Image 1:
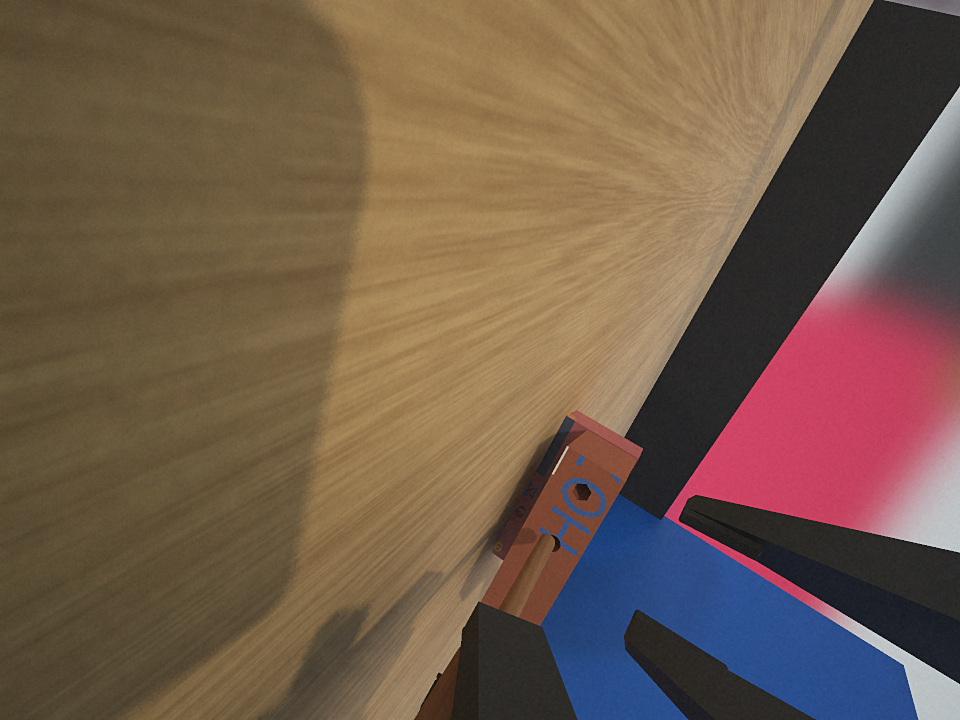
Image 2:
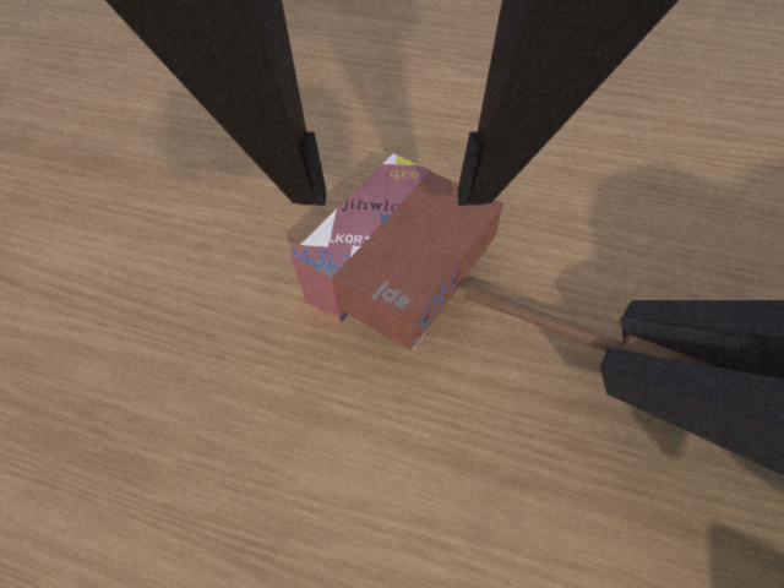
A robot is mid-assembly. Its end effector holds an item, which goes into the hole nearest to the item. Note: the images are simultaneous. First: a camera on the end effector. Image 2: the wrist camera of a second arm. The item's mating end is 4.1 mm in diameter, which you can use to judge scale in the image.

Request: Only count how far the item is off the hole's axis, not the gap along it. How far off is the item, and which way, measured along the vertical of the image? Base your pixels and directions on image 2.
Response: 2.3 mm toward the bottom
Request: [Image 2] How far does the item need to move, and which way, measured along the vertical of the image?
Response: 2.3 mm toward the top
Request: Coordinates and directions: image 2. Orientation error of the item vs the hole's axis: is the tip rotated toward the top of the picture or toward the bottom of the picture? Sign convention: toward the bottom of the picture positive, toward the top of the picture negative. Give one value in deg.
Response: 6
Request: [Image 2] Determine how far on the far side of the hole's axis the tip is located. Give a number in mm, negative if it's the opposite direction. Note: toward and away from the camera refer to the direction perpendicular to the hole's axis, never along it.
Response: -0.3
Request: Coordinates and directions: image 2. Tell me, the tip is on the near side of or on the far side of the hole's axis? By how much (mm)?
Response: 0.3 mm to the near side
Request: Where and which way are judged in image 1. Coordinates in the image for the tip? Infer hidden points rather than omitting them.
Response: (547, 541)
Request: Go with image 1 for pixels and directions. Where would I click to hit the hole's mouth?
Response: (552, 543)
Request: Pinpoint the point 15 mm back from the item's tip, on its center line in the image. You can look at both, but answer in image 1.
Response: (530, 573)
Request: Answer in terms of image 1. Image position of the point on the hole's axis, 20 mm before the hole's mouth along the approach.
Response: (528, 576)
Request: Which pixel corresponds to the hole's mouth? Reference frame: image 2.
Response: (456, 277)
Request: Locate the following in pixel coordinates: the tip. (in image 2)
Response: (466, 291)
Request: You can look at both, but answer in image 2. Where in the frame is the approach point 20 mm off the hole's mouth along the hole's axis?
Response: (516, 308)
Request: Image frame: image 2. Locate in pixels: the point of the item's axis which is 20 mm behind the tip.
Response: (532, 316)
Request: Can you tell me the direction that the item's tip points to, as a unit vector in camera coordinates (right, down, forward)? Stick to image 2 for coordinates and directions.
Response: [-0.87, -0.35, 0.34]
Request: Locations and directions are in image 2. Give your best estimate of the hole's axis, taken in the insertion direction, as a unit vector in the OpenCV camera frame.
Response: [-0.83, -0.45, 0.34]
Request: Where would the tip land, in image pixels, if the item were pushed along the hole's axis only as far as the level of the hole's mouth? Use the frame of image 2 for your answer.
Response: (452, 284)
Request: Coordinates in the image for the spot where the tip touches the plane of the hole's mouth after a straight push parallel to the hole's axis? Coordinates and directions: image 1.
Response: (552, 534)
